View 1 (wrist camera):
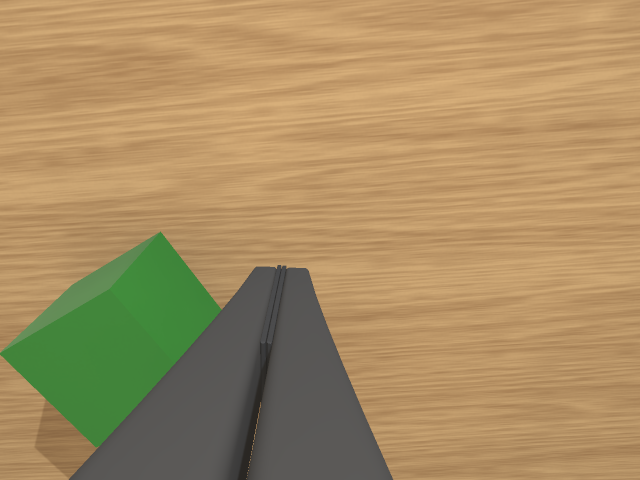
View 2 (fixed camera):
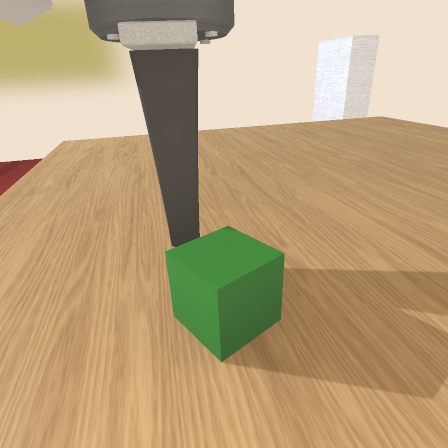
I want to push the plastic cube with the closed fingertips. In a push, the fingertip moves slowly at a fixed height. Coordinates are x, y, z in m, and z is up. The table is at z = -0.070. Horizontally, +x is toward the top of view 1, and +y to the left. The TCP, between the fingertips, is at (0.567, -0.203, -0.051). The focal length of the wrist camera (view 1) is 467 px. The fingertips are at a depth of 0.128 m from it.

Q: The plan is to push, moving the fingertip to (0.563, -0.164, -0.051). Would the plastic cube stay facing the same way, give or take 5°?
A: No
